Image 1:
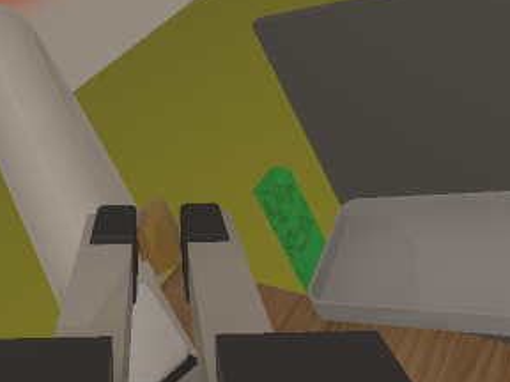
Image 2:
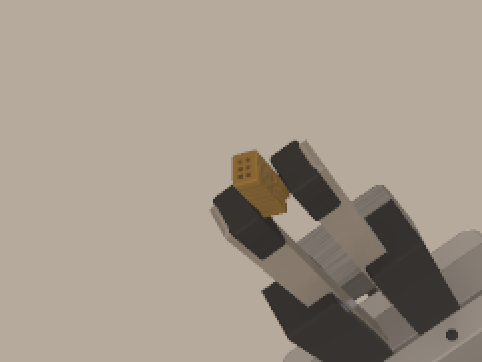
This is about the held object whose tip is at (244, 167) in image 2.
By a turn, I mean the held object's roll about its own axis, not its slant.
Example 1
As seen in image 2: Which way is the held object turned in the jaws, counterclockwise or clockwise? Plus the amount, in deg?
clockwise, 26°

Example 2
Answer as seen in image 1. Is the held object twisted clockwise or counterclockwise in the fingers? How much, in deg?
counterclockwise, 26°
